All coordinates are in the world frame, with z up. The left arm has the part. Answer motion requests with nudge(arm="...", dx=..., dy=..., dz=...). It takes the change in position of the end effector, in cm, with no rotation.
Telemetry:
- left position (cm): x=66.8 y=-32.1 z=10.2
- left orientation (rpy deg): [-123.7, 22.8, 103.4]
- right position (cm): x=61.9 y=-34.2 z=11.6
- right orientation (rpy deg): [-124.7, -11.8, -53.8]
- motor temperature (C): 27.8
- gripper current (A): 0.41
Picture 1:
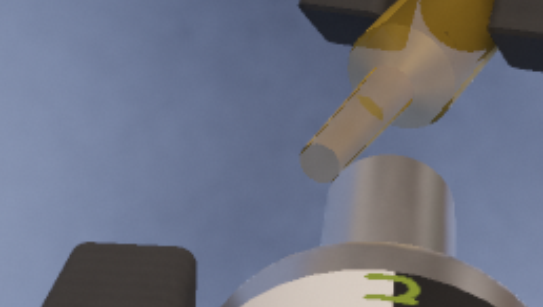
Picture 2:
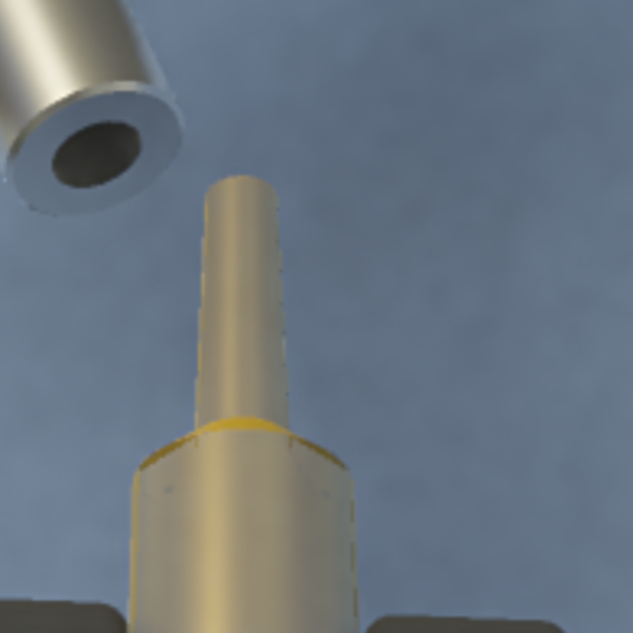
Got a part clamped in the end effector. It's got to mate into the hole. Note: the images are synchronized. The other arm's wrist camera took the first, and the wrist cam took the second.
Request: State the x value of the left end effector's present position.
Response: 66.8
